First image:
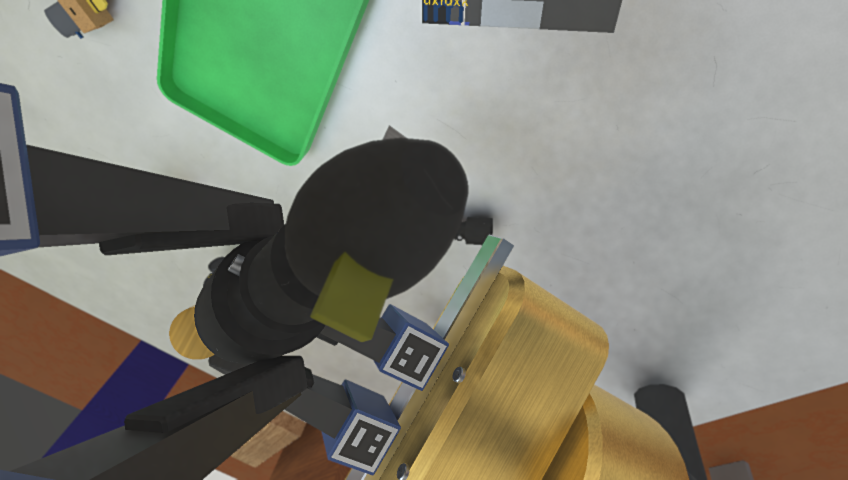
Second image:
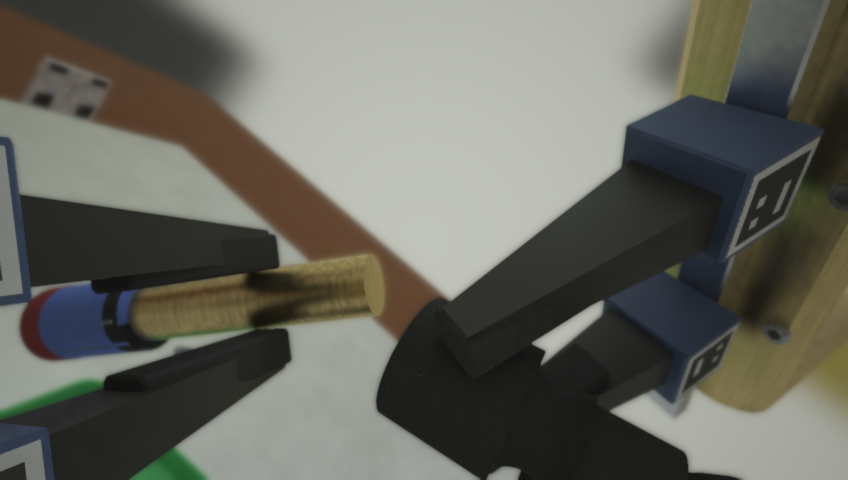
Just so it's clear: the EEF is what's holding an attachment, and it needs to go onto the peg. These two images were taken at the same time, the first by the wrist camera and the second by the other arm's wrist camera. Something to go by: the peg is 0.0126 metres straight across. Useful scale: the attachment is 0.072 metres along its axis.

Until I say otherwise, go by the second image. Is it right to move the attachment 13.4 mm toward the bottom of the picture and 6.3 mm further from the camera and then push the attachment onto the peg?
Not yet. That move goes the wrong way. Swing the attachment's tail end 32 deg toward the top of the picture and 7 deg further from the camera, pivoting on its leading end. Shift the attachment 13.4 mm toward the top of the picture and 6.3 mm further from the camera. Then push it straight on.
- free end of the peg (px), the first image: [198, 333]
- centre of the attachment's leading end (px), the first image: [250, 312]
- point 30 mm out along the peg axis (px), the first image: [135, 379]
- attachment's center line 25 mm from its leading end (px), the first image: [285, 287]
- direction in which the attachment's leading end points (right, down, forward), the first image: [-0.55, 0.31, 0.77]
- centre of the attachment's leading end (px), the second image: [412, 353]
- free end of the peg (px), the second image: [375, 284]
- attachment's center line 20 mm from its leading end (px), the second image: [517, 414]
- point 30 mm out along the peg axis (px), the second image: [528, 265]
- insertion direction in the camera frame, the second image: [-0.97, 0.14, 0.20]
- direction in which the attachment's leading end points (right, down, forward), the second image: [-0.85, -0.39, 0.35]
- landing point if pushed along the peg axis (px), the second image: [370, 357]
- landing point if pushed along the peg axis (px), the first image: [257, 305]
